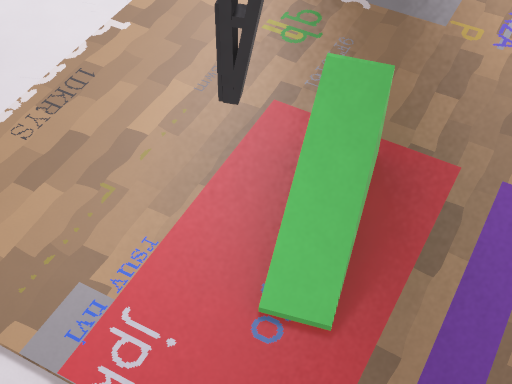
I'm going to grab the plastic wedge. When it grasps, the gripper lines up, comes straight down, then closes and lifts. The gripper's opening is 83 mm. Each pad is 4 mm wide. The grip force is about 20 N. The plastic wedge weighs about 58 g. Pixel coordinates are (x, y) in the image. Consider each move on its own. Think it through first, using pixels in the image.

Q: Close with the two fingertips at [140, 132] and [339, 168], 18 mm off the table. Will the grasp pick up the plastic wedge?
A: Way in: a finger hits the plastic wedge at [358, 136].
Answer: No.

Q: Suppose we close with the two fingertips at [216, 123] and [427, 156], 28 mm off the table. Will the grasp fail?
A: Way in: clear.
The fingers overlap it by 8 mm from their tips.
Width at the pads: 26 mm
Once gripped, the pads press on it head-on.
Weight: about 58 g
Center of mass: [335, 172], 5 mm horizontally from the middle of where it's gripped
The pads can hold that.
Answer: No.
